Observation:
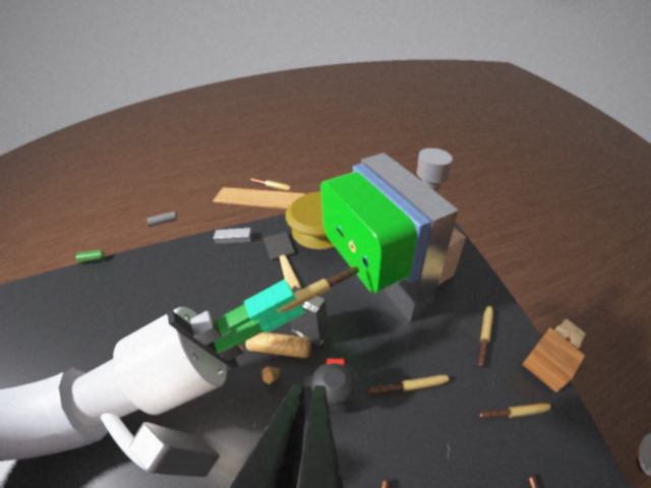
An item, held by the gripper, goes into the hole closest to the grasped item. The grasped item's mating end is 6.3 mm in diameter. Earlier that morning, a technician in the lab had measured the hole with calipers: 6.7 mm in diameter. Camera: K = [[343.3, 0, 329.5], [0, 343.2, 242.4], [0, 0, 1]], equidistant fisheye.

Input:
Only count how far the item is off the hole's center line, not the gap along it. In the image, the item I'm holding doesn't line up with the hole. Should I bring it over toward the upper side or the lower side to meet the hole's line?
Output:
upper

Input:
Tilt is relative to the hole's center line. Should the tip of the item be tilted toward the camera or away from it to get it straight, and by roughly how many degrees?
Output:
Toward the camera, 8°

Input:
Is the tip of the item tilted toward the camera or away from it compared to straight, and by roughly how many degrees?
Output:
Away from the camera, 8°

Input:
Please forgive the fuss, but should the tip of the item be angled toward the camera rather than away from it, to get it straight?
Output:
Yes

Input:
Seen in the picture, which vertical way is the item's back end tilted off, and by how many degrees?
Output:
Down, 3°

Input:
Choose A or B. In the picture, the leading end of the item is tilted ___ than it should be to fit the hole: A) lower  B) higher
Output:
B
